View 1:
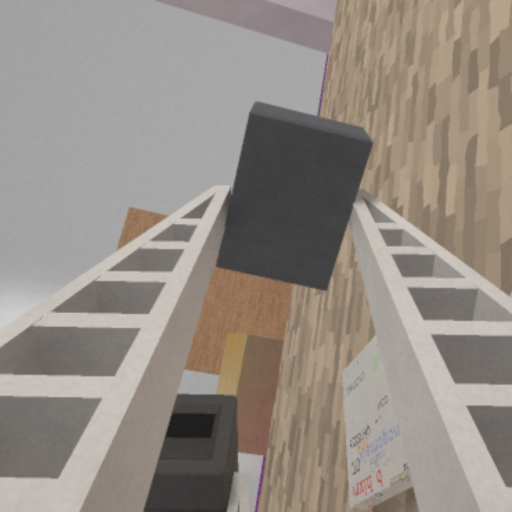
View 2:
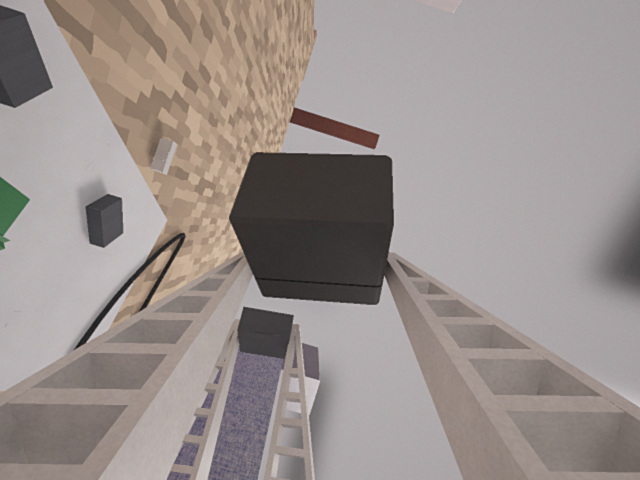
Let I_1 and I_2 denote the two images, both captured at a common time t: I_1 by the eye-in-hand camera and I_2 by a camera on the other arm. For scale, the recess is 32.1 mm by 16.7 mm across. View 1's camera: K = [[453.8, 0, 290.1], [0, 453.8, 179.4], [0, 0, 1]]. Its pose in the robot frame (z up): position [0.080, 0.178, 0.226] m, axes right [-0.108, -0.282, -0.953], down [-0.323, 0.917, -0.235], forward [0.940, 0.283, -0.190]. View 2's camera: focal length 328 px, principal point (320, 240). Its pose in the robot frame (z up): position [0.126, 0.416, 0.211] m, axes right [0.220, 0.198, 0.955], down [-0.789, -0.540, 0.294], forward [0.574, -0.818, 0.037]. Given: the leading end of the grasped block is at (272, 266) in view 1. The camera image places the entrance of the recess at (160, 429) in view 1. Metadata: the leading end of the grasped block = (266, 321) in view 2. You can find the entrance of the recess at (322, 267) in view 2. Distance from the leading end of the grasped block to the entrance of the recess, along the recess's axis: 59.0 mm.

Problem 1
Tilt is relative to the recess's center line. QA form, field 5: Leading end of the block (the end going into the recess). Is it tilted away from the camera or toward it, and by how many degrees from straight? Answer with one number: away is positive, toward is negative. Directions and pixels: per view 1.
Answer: 3°
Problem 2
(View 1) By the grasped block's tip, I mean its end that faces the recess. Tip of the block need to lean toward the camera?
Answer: Yes
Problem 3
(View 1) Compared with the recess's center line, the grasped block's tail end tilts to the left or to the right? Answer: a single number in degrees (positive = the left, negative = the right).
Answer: -12
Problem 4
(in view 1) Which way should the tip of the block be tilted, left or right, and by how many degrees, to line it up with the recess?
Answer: Right, 12 degrees
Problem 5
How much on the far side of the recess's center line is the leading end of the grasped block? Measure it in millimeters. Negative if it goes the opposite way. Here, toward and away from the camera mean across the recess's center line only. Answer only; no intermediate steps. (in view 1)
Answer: -7.6
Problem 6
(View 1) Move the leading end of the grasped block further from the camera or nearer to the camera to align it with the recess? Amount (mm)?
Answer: Further, 7.6 mm
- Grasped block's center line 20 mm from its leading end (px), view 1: (290, 200)
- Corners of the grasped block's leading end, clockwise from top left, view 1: (225, 245), (320, 266), (323, 290), (218, 267)
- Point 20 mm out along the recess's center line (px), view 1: (155, 377)
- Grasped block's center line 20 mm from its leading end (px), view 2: (265, 334)
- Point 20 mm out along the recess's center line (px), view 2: (325, 291)
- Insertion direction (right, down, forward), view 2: [-0.06, -0.60, -0.80]
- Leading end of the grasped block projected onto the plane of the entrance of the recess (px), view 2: (239, 264)
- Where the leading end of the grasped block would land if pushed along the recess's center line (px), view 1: (270, 434)
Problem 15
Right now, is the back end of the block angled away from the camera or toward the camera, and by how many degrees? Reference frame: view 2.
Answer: Away from the camera, 5 degrees
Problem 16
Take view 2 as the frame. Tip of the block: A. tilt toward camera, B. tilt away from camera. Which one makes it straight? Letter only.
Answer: B
